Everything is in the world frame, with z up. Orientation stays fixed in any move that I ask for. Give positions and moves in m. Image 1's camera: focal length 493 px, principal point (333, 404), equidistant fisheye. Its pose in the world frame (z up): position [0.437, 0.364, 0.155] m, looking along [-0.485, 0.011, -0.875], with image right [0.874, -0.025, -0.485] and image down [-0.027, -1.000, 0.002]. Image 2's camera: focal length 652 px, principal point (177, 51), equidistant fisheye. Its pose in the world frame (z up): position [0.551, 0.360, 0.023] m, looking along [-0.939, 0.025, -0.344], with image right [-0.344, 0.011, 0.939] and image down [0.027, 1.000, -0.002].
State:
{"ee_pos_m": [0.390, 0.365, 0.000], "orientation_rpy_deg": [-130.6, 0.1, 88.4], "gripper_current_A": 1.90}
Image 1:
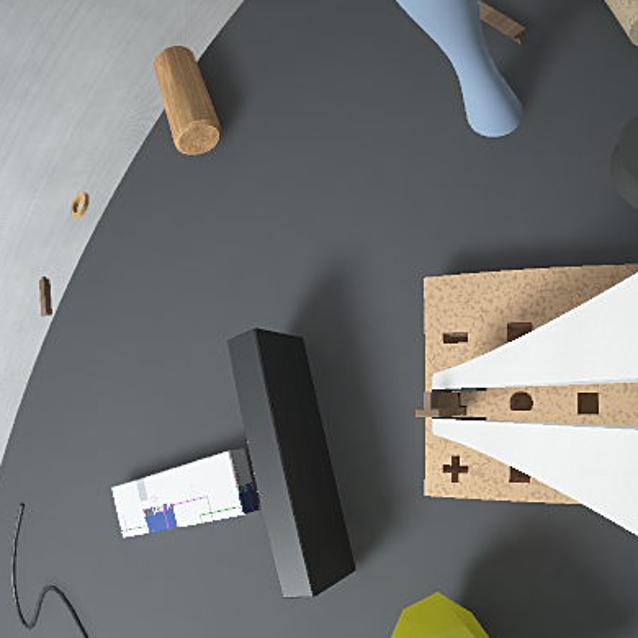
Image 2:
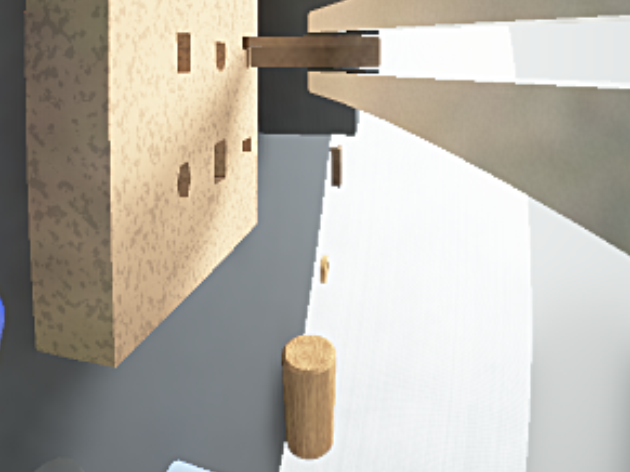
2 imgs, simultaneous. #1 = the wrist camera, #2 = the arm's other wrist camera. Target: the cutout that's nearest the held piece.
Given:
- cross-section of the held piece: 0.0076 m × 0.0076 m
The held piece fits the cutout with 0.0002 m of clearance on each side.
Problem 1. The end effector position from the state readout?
[0.390, 0.365, 0.000]
